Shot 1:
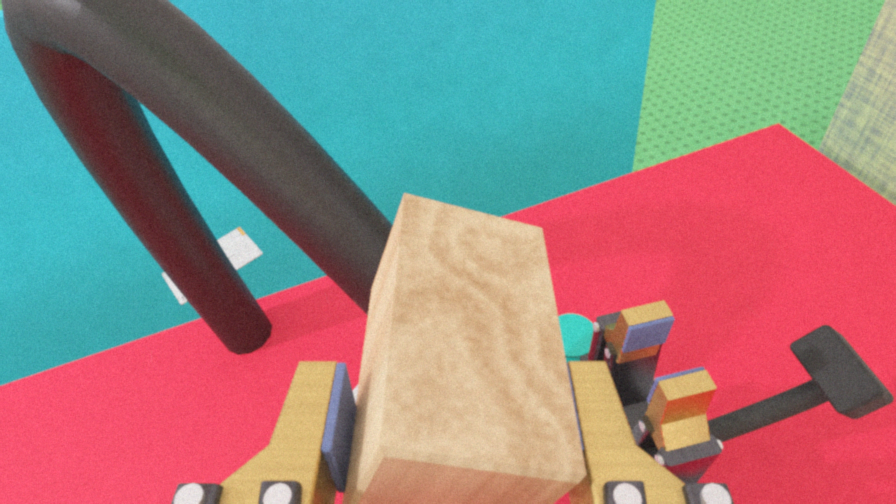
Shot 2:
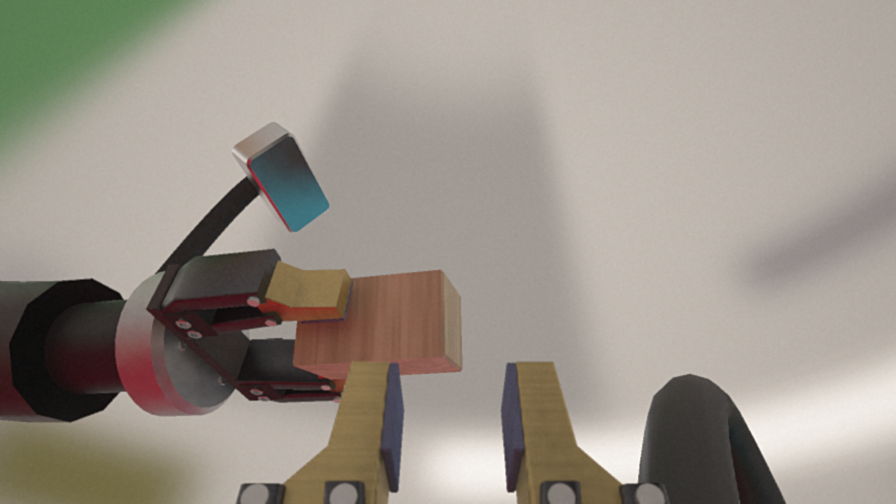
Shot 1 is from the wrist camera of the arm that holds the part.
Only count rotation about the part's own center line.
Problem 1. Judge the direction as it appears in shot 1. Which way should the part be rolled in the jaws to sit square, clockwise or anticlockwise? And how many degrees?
18° anticlockwise

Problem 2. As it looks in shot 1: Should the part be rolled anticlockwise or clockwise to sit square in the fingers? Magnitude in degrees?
18° anticlockwise

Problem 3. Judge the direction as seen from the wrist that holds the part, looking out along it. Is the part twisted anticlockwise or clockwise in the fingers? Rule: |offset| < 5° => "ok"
clockwise
